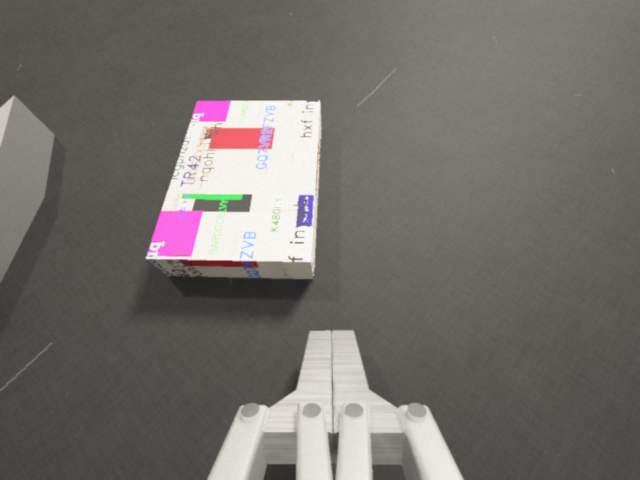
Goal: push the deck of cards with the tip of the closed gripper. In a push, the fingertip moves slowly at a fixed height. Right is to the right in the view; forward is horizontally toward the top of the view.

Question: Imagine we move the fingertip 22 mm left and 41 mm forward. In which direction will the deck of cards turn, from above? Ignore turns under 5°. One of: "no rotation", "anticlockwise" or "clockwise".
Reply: no rotation

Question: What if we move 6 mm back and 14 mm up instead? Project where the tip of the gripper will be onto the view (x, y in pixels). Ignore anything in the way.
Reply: (331, 351)
